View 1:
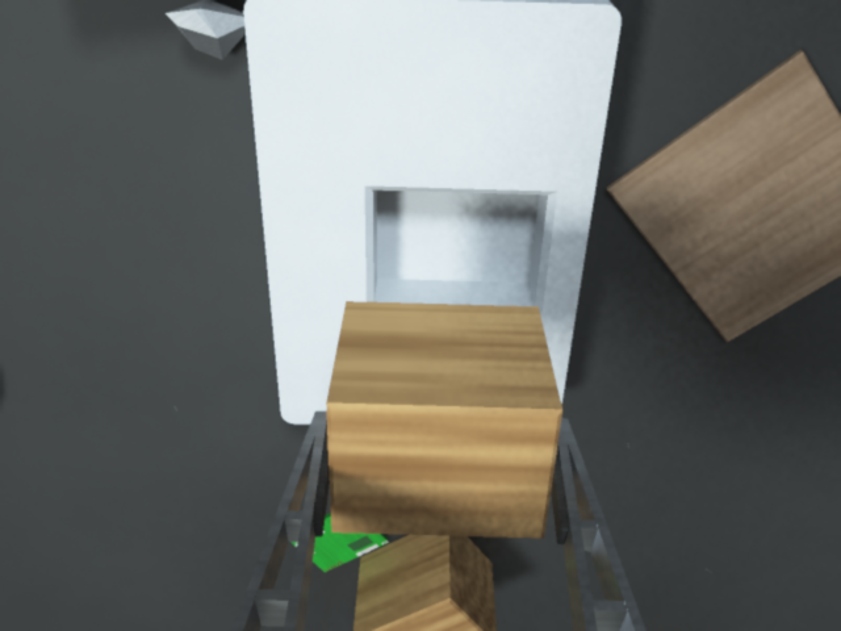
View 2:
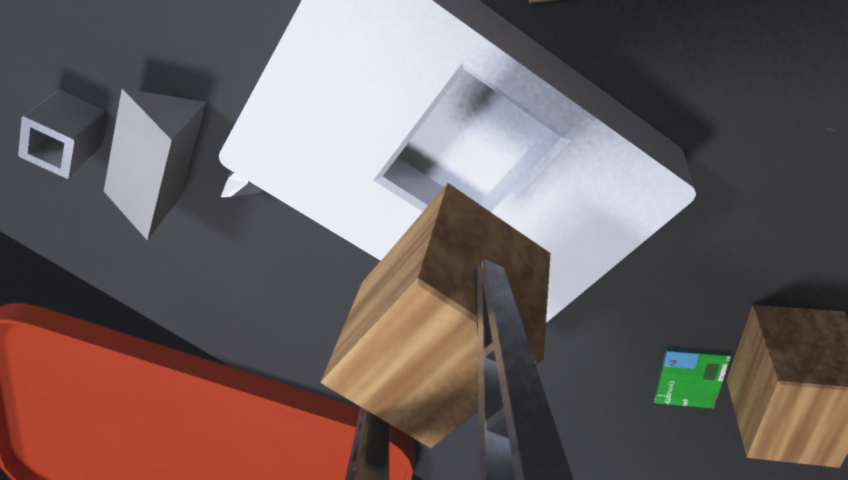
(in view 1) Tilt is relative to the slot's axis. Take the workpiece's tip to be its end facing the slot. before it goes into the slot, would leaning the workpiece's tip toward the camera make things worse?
no
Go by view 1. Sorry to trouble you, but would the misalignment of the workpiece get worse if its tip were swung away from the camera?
Yes
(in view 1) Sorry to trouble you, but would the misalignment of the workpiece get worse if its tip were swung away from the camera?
Yes
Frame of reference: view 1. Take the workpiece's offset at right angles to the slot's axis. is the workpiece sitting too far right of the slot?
no
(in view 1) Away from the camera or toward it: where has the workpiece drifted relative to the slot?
Away from it
